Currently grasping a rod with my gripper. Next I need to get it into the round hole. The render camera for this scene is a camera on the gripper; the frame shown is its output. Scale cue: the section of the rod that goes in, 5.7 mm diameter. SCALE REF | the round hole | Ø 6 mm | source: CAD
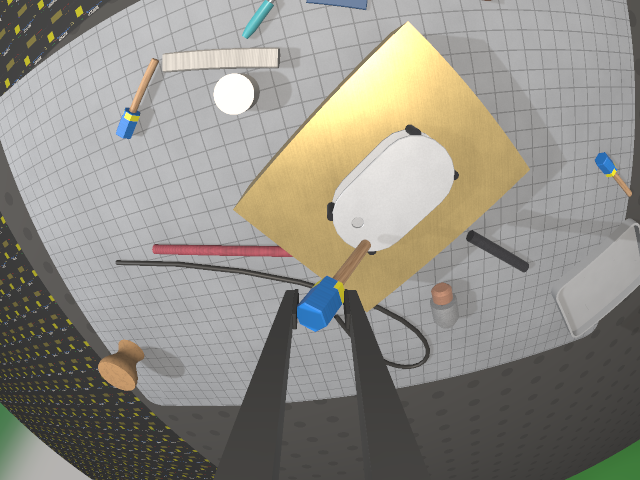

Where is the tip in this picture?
(366, 244)
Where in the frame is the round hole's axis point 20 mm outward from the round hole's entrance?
(361, 241)
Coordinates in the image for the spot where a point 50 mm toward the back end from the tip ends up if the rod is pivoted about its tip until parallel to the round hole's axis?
(377, 307)
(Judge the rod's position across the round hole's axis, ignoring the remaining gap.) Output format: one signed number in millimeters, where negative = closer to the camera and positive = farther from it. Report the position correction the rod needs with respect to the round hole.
-8.7
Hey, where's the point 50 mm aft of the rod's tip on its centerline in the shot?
(321, 303)
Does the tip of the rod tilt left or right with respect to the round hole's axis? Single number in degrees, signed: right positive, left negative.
25
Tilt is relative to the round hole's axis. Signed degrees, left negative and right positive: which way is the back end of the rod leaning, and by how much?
-25°
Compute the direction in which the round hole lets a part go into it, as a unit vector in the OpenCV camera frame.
[0.03, -0.47, 0.88]
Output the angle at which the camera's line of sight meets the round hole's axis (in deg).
25°
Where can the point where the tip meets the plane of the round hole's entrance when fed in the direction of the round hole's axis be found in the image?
(364, 237)
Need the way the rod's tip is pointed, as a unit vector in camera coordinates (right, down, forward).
[0.45, -0.45, 0.77]
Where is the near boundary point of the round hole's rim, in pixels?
(356, 217)
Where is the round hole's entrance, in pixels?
(357, 223)
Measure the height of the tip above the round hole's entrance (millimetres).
7.9 mm
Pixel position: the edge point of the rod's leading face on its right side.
(371, 244)
